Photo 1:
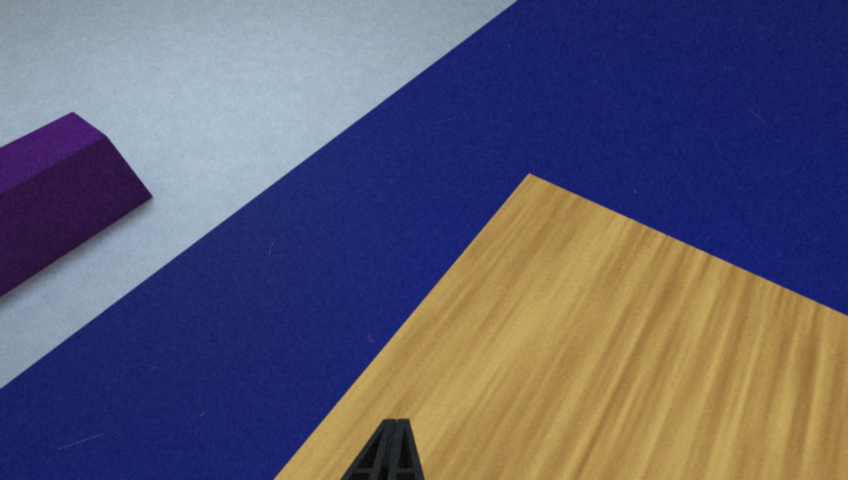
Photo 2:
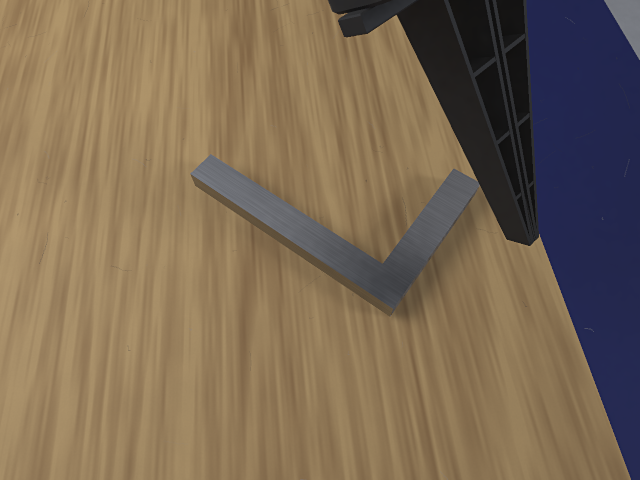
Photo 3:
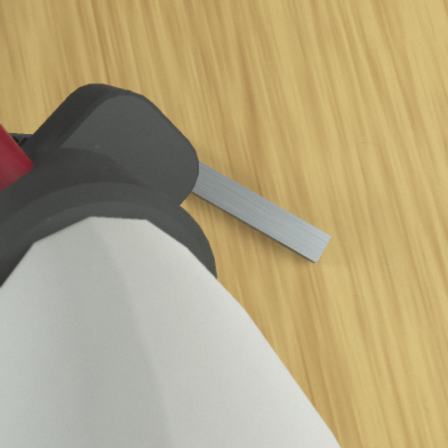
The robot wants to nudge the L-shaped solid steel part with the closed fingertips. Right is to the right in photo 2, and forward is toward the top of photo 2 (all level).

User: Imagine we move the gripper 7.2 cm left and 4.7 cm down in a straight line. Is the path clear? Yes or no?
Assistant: No
